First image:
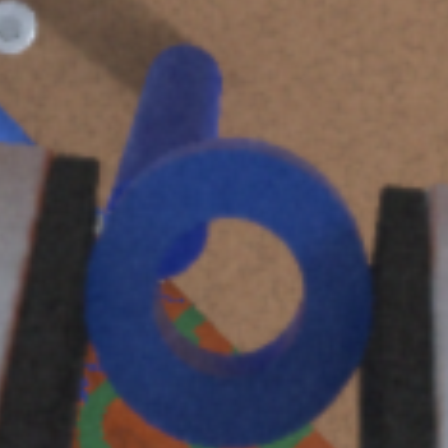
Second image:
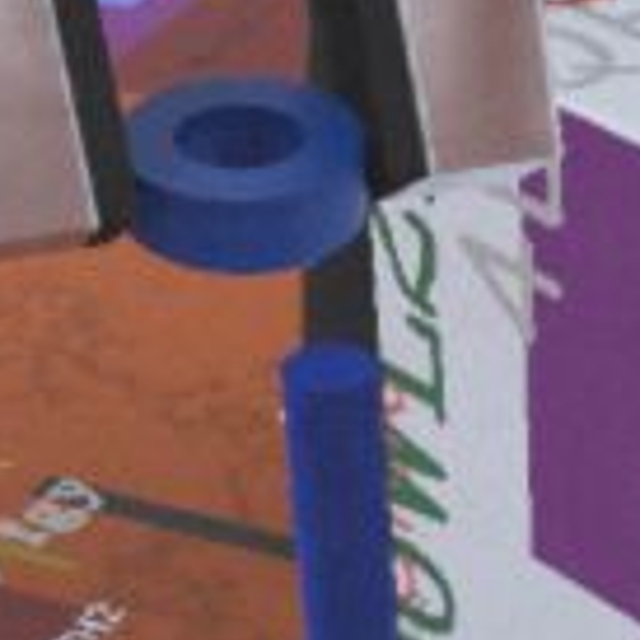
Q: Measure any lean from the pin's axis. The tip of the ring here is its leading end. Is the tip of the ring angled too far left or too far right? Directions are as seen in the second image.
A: Too far left
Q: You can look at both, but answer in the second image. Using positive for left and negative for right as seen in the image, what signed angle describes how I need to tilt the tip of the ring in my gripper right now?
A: -2°
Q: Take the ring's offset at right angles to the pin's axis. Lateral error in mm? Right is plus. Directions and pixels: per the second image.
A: -4.5 mm
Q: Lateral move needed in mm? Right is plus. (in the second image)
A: 4.5 mm
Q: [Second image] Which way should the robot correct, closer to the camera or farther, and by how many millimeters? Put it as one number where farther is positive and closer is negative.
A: +1.5 mm
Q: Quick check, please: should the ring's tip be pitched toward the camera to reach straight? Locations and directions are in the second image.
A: Yes
